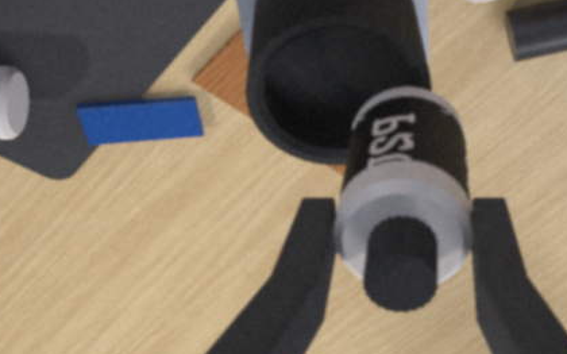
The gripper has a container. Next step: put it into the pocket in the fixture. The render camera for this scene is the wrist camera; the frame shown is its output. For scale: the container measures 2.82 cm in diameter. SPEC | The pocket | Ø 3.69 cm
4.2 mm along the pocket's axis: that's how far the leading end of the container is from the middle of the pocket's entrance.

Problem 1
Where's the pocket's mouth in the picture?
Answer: (340, 96)
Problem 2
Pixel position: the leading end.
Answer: (409, 134)
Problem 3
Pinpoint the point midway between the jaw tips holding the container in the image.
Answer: (404, 221)
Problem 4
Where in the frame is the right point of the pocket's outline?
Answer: (415, 88)
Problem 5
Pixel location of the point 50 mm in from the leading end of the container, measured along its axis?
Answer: (401, 262)
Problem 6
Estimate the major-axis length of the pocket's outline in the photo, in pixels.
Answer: 152 px
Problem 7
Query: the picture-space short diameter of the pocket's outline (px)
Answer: 121 px
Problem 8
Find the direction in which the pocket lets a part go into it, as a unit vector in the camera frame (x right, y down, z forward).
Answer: [-0.13, -0.63, 0.77]
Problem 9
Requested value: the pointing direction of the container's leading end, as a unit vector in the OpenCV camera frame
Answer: [0.00, -0.49, 0.87]
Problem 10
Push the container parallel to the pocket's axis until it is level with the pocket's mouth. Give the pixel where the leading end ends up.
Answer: (407, 123)
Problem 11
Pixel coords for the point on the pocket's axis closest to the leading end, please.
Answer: (341, 106)
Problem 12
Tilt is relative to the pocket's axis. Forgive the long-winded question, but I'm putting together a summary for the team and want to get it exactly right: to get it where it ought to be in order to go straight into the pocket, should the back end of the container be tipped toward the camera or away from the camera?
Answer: Away
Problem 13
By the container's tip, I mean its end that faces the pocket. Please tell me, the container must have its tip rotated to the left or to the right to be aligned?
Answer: To the left.
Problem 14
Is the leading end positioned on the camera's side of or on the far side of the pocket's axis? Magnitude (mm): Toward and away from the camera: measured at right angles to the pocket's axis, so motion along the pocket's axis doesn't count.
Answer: far side, 10.9 mm
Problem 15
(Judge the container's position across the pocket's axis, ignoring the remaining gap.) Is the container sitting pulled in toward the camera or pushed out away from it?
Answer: Pushed out away from the camera, 10.9 mm.
